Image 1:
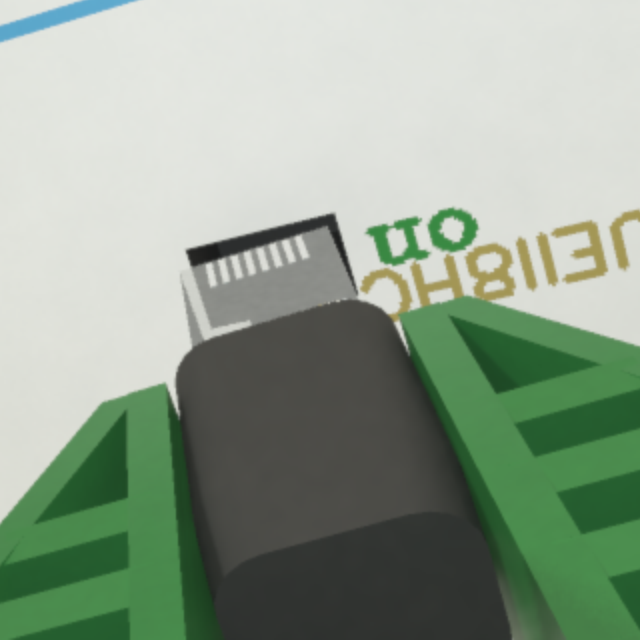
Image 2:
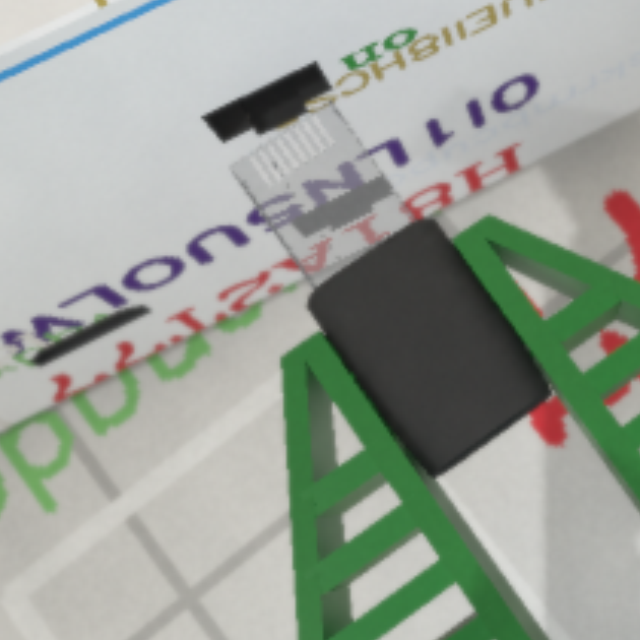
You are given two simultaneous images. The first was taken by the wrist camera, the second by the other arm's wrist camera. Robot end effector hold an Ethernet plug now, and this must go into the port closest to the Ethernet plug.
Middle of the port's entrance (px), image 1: [271, 272]
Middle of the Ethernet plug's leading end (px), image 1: [264, 283]
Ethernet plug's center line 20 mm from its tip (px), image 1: [310, 440]
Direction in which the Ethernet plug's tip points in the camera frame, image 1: [0.01, -0.39, 0.92]
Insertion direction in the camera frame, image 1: [0.18, -0.31, 0.93]
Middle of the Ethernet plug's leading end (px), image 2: [285, 140]
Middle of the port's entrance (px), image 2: [268, 102]
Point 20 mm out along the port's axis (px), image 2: [353, 272]
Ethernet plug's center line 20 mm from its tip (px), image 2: [402, 305]
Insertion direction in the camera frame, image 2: [-0.47, -0.85, 0.25]
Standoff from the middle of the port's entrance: 5.1 mm
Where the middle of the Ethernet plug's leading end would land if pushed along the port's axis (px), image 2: [264, 98]
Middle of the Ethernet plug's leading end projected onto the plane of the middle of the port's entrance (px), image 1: [266, 258]

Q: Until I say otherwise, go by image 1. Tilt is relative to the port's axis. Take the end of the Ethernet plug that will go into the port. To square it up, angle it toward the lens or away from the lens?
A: Away from the lens

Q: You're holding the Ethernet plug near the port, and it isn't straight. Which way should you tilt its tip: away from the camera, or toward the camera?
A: away

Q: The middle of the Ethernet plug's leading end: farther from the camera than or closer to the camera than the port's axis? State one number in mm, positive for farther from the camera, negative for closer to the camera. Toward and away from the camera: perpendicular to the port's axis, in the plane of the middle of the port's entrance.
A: -1.2

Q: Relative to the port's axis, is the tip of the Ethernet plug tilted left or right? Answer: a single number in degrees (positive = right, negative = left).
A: -10

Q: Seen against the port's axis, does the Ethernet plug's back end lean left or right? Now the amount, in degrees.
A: 10 deg right

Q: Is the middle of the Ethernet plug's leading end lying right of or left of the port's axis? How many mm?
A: 0.5 mm left

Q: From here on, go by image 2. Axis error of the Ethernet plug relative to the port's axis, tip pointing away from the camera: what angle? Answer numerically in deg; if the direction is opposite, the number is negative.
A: -7
